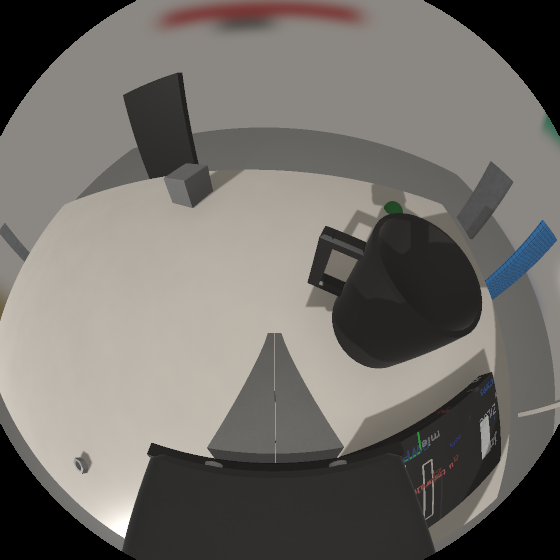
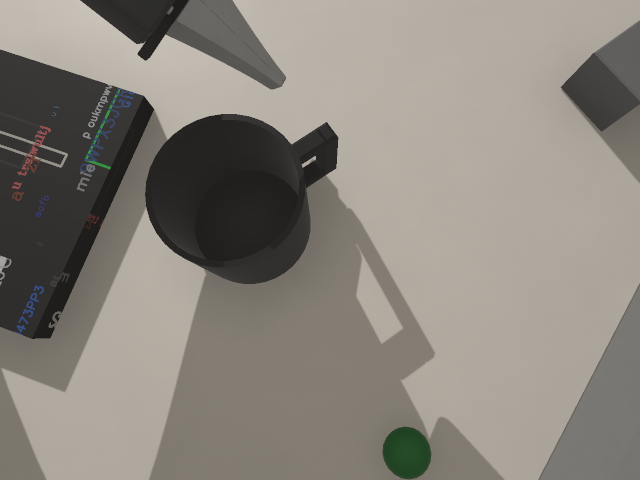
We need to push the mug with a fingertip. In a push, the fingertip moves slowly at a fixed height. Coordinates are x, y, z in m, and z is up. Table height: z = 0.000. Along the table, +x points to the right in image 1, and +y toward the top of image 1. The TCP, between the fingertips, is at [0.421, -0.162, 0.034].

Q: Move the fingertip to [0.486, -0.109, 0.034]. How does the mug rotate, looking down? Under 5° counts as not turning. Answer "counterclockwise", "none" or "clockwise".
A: clockwise

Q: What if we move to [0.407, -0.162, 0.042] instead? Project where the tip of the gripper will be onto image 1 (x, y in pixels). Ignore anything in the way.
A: [250, 337]
